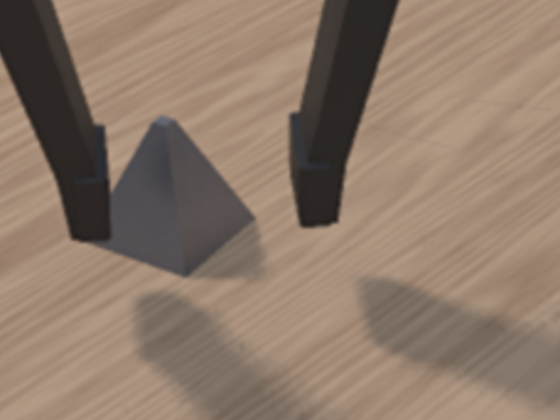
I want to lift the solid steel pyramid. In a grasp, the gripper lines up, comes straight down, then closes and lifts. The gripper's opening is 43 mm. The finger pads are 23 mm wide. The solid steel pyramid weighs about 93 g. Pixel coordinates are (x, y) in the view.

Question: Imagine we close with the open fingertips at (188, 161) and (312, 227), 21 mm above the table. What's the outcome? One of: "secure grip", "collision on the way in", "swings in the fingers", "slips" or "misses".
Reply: collision on the way in
